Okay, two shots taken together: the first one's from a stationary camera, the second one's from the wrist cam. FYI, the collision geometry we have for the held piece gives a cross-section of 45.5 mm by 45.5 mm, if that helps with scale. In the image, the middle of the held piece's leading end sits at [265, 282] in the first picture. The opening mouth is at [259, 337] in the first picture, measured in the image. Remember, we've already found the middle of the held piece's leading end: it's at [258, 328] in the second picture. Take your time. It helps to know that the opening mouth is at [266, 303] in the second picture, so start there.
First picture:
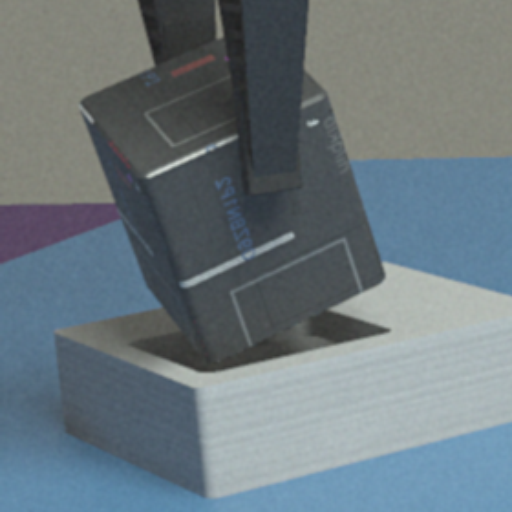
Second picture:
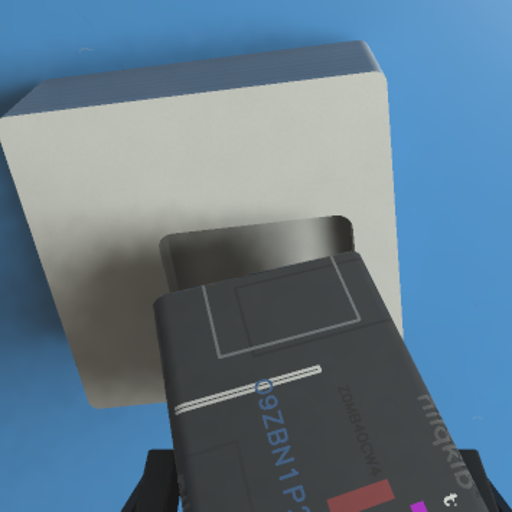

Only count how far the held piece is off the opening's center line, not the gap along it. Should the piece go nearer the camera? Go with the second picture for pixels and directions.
No

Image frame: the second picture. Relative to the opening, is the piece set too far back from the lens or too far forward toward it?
Too far forward toward the lens, 3.3 mm.

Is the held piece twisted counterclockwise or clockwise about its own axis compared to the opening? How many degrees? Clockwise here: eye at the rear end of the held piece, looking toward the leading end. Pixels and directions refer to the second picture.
7° clockwise

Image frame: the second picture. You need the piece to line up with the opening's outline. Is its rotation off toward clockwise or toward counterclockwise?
It's off toward clockwise.

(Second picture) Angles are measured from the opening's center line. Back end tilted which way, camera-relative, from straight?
Away from the camera.

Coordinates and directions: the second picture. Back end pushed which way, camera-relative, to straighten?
Toward the camera.
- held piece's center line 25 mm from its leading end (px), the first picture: [235, 196]
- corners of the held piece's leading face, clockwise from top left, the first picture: [148, 283], [315, 205], [386, 281], [211, 365]
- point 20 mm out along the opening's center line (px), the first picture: [250, 254]
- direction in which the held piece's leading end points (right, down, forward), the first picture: [0.16, 0.85, 0.50]
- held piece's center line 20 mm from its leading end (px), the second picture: [284, 415]
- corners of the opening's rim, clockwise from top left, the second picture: [155, 235], [351, 213], [366, 364], [191, 382]
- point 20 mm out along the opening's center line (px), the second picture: [264, 366]
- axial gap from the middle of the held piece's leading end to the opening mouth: 12.3 mm
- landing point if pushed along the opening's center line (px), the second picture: [259, 292]
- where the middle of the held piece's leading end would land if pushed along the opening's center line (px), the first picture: [271, 333]
